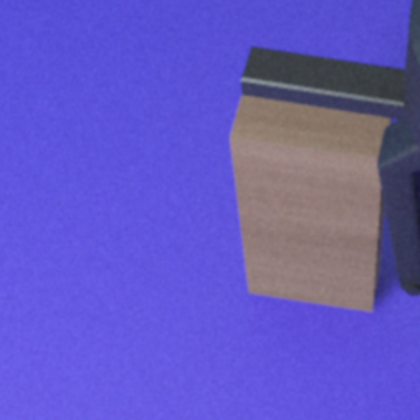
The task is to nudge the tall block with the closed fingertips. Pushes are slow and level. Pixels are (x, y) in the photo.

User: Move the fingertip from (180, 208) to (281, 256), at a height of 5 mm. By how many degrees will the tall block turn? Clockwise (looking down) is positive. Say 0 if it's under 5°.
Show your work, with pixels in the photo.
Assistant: In the photo, it goes mostly right.
The center of mass is at (313, 209). Projected to the push's height, it's at (314, 273).
The push's line passes through the center of mass.
Pushing right, through the center of mass, slides it with almost no turn.
Answer: 0
